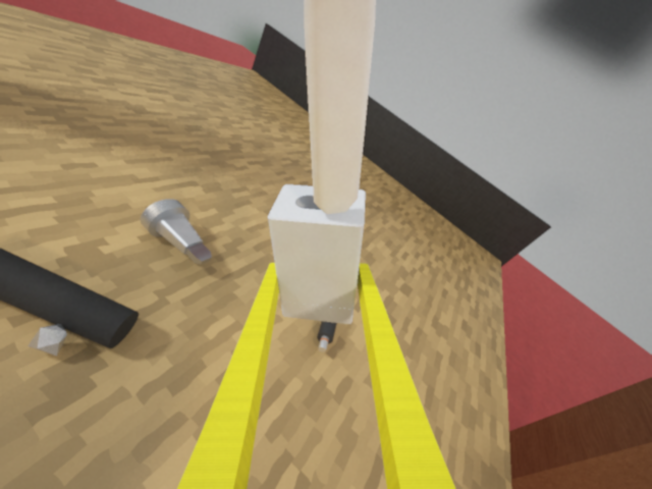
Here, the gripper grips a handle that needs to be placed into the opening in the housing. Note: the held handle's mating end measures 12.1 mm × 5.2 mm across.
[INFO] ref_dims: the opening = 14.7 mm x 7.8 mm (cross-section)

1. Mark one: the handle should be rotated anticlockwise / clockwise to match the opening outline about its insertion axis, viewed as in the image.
clockwise

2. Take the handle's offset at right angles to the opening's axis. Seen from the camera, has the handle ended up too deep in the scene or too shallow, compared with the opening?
Too shallow

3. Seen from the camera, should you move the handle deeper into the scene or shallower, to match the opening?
Deeper

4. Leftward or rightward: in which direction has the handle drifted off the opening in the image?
Rightward

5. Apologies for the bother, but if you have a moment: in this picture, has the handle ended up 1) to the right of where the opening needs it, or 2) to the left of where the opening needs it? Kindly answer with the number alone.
1

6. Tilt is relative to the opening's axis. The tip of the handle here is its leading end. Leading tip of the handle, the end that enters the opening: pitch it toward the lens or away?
Toward the lens

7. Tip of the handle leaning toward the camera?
No
